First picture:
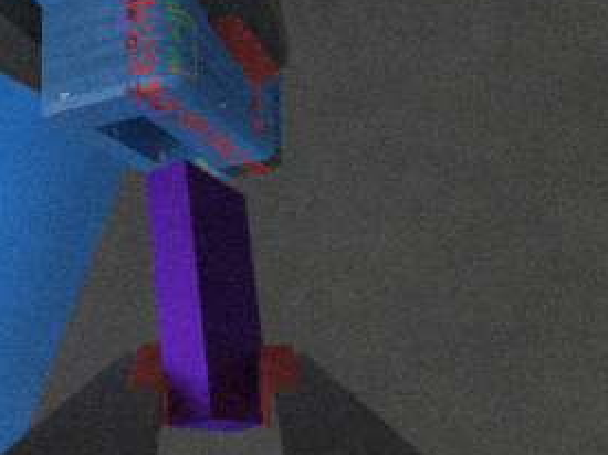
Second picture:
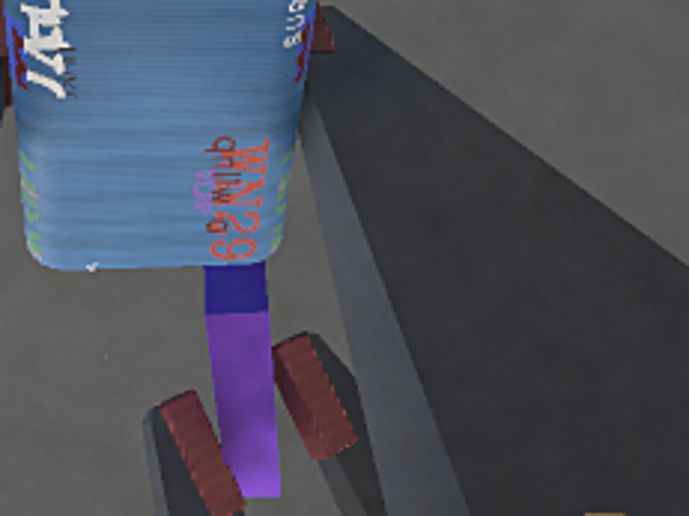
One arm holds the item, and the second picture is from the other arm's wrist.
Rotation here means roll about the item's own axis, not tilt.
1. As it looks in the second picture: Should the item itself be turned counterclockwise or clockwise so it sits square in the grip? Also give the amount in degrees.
Counterclockwise, 32°

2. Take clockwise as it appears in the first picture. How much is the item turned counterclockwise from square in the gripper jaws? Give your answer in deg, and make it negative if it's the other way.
32

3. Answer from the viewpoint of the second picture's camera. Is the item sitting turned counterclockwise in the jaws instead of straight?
No
